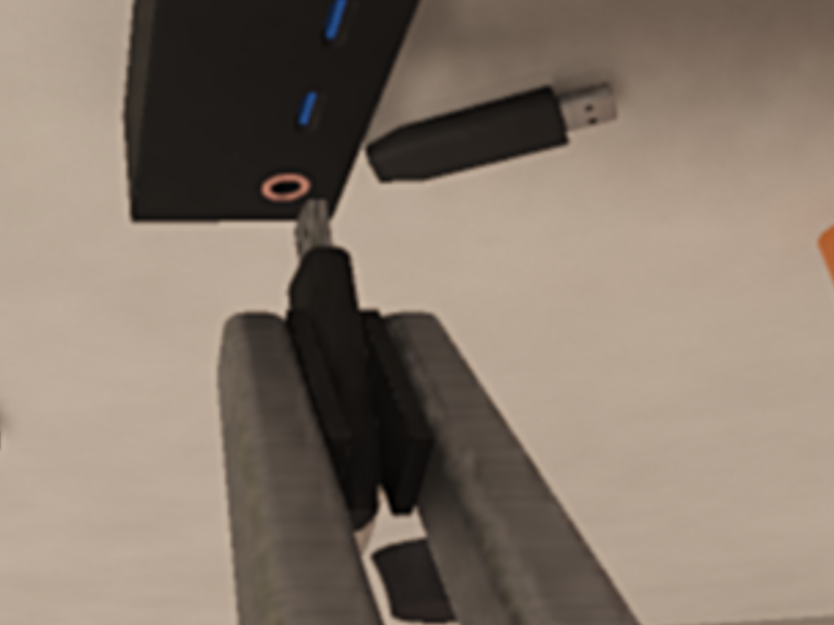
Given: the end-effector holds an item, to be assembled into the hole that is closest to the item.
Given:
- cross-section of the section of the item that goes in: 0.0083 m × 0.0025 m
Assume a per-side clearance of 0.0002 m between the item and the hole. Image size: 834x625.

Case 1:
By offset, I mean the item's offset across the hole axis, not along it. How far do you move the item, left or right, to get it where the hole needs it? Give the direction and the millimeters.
2.0 mm right
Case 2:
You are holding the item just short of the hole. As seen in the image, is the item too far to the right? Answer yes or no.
No
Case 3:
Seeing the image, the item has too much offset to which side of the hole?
The left
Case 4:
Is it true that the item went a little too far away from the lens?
Yes
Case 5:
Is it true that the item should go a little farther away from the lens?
No
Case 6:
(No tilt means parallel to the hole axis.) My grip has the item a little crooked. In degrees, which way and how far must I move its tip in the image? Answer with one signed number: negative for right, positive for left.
1.7°
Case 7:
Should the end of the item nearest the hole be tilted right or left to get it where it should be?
left
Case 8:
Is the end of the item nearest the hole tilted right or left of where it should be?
right
